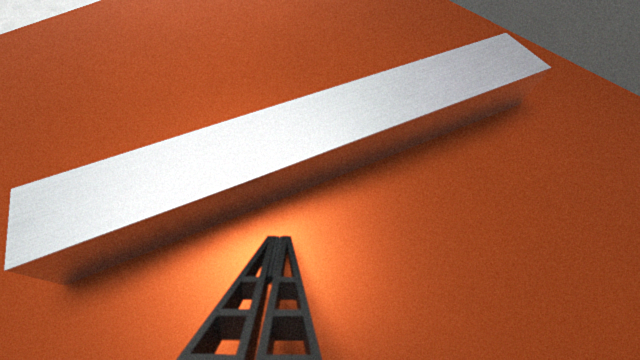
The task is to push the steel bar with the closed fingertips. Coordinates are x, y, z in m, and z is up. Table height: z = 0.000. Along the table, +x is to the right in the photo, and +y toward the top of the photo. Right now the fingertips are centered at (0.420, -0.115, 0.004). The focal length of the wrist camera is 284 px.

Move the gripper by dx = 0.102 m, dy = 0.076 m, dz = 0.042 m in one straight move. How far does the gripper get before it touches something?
All the way
